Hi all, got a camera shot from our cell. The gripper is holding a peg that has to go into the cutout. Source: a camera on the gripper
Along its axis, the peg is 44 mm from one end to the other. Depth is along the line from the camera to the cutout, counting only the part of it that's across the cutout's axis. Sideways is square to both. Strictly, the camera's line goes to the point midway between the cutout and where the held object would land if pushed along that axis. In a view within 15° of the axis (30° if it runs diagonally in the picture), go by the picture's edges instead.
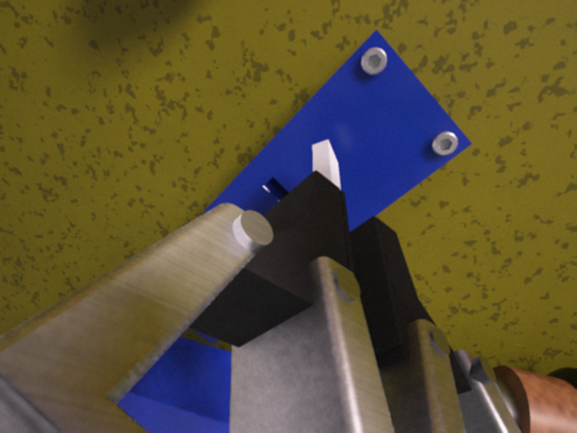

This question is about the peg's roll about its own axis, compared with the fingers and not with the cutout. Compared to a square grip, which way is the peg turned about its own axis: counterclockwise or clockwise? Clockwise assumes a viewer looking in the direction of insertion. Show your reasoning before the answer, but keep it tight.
Across its tip, its midline runs from (319, 155) to (331, 151)
Square in the fingers, that would run from (320, 157) to (330, 149)
So it's rolled about 25° clockwise
Answer: clockwise
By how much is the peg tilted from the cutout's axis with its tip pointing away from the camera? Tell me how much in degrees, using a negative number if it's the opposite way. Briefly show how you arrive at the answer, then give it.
Tip at (325, 153)
10 mm back along its center line: (326, 173)
If it were straight, that would be at (321, 163)
The difference has a component of 6.8 px farther from the camera
At about 3.67 px/mm, that's 6.8 / 3.67 = 1.9 mm
Its tail end leans asin(1.9 / 10) = 11° that way, so its tip points closer to the camera
Answer: -11
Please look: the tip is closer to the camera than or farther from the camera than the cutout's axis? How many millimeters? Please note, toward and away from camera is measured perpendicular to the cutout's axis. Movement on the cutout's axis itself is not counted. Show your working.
Tip at (325, 153), cutout at (276, 190)
Gap along the axis ≈ 11.4 mm
Pushed straight in, it lands at (329, 143)
Its miss has a component of 66.3 px closer to the camera
Scale that way ≈ 2.86 px/mm
Offset = 66.3 / 2.86 = 23.2 mm
Answer: closer, 23.2 mm
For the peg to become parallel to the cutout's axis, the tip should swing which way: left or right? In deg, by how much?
right, 16°
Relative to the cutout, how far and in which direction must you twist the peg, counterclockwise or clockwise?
Twist it 24° counterclockwise.
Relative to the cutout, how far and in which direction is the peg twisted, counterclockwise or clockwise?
It's twisted 24° clockwise.
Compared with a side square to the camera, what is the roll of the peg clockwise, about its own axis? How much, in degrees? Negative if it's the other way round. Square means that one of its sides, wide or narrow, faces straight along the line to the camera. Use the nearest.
-17
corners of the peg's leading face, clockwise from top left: (314, 144), (327, 140), (335, 161), (323, 165)
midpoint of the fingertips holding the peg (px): (331, 224)
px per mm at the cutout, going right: 2.9
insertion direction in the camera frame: [0.19, -0.43, 0.88]
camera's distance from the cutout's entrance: 11.8 cm
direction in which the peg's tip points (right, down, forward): [0.03, -0.68, 0.73]
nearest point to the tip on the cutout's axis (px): (268, 203)
